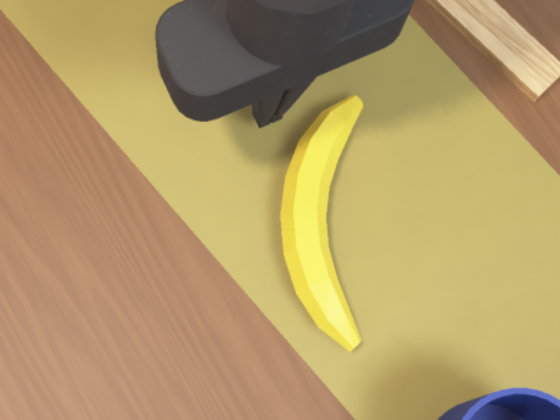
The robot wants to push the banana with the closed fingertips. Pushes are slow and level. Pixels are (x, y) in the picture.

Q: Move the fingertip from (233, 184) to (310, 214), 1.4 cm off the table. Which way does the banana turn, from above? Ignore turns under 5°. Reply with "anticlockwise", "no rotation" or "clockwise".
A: no rotation
